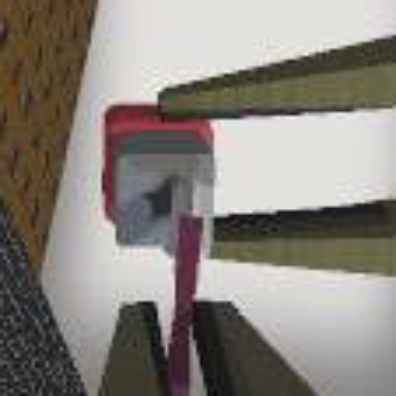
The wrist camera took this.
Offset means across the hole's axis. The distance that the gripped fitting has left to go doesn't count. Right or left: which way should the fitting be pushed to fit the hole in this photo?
It should be pushed to the left.

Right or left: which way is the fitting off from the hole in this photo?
It's off to the right.

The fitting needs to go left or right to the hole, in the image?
Left

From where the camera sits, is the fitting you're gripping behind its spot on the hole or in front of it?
In front

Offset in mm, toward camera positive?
1.2 mm

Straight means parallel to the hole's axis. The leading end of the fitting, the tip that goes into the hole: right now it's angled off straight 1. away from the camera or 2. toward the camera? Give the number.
2

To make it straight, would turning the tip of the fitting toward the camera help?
No

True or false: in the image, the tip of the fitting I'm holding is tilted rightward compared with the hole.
True

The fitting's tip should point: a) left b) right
a

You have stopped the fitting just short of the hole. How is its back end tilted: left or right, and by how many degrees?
Left, 15°
